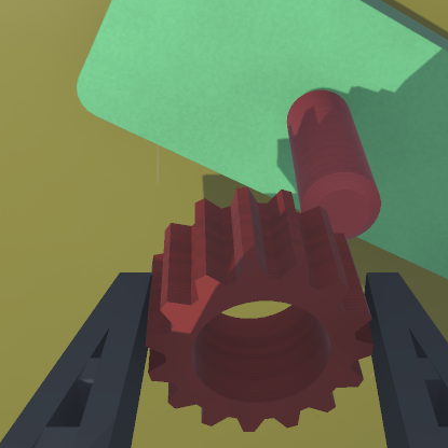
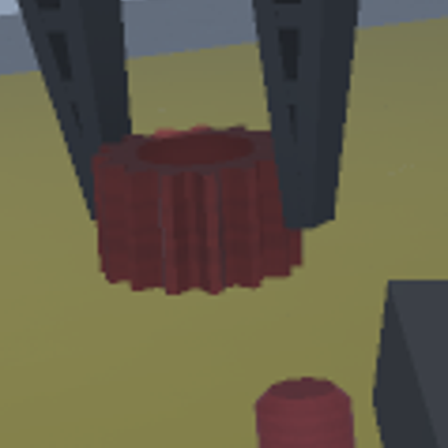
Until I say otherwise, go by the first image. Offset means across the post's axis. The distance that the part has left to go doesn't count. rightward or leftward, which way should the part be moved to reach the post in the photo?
rightward

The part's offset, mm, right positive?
-14.5 mm

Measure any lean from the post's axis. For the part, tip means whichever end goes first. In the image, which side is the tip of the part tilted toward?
Left

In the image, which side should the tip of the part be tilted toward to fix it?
Right

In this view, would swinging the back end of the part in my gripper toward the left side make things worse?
No

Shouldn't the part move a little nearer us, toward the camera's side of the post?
No
